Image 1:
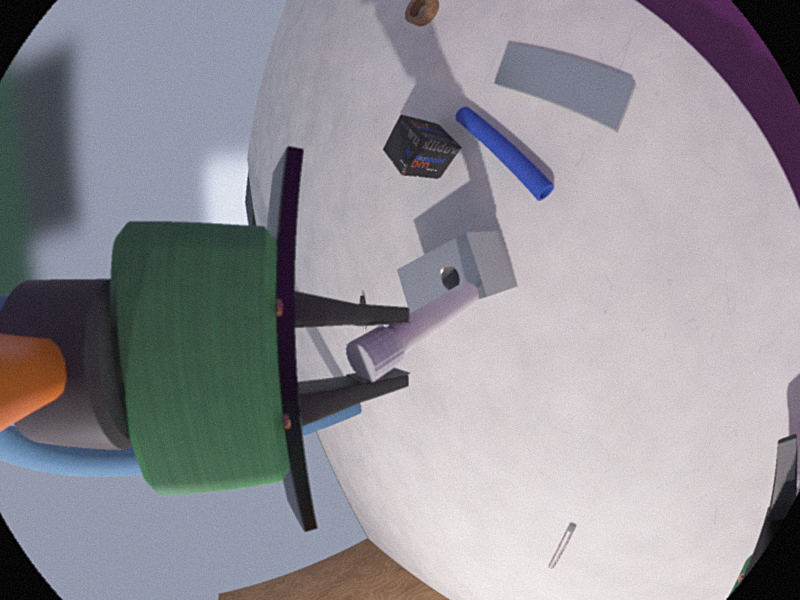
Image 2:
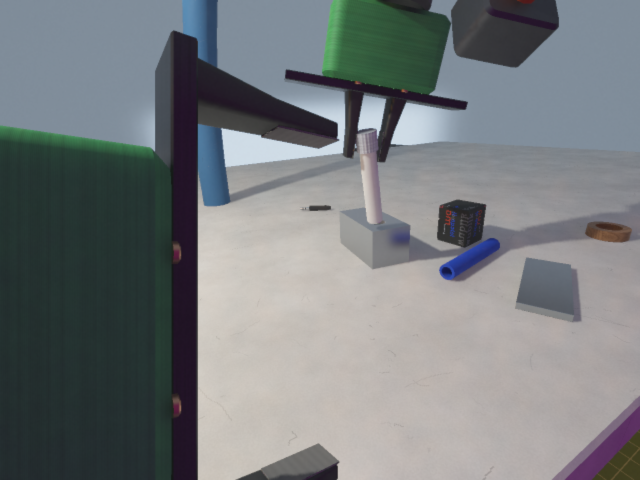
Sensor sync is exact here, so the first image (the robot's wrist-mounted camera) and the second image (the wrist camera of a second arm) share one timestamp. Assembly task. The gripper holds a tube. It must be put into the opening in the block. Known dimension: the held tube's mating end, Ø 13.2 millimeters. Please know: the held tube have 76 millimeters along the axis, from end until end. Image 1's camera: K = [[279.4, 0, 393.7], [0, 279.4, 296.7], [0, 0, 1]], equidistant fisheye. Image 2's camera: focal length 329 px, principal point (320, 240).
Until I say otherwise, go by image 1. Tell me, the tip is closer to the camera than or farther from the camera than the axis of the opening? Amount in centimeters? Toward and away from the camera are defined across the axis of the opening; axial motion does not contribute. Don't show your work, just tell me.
1.87 cm closer
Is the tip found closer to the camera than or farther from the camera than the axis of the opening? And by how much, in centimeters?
1.87 cm closer
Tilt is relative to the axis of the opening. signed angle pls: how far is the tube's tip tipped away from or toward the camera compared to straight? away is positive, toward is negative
+7°
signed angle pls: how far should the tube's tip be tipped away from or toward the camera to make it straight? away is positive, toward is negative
-7°
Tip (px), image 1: (468, 293)
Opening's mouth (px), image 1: (449, 278)
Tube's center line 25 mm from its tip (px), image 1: (442, 310)
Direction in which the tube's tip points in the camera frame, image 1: [0.69, -0.33, 0.65]
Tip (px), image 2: (375, 220)
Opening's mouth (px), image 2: (377, 221)
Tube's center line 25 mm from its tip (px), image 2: (372, 194)
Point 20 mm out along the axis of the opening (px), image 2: (377, 200)
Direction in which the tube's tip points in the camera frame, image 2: [0.18, 0.85, 0.49]
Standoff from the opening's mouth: 0.79 cm
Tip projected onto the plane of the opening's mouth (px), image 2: (374, 229)
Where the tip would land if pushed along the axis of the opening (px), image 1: (477, 290)
